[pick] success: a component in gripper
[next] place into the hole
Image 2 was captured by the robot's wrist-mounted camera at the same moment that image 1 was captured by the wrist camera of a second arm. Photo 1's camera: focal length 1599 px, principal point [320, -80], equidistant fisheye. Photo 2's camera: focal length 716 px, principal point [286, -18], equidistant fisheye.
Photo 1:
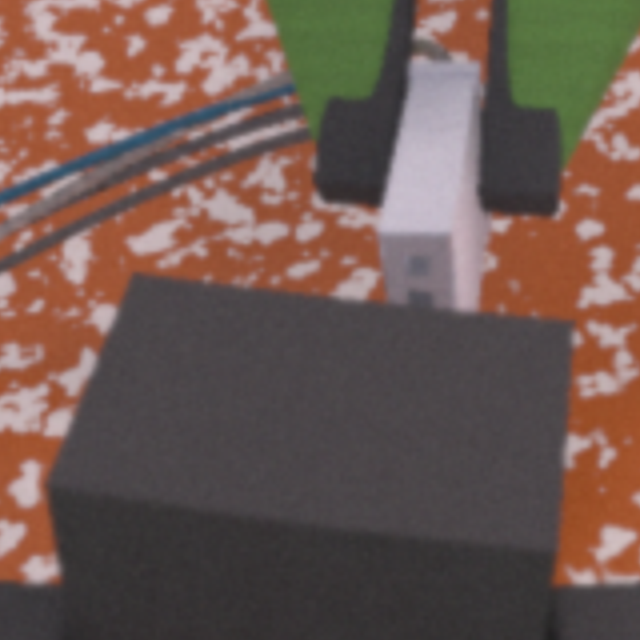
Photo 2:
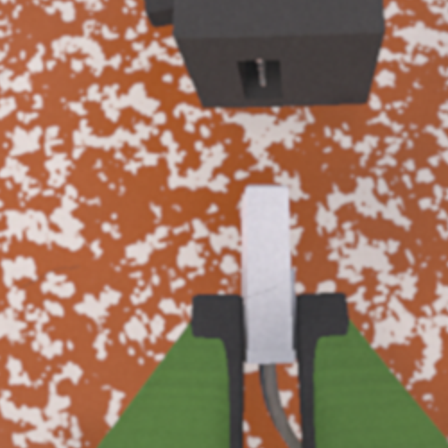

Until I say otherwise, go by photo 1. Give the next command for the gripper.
Roll the component 7.1° anticlockwise, as seen from its back end. Then push it straight in.
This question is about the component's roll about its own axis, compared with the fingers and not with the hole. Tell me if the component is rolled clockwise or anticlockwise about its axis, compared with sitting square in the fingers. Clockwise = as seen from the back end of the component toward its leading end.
Clockwise
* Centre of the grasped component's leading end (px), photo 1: [422, 317]
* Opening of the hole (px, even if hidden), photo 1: [393, 484]
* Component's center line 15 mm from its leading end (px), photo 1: [439, 221]
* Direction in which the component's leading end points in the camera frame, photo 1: [-0.17, 0.45, -0.88]
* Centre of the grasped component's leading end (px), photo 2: [263, 197]
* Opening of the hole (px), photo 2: [261, 81]
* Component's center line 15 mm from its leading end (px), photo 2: [264, 282]
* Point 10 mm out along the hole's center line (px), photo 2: [261, 133]
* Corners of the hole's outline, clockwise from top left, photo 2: [236, 60], [279, 59], [283, 98], [245, 99]
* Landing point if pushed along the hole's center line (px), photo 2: [261, 81]
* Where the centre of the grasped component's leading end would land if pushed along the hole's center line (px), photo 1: [392, 484]
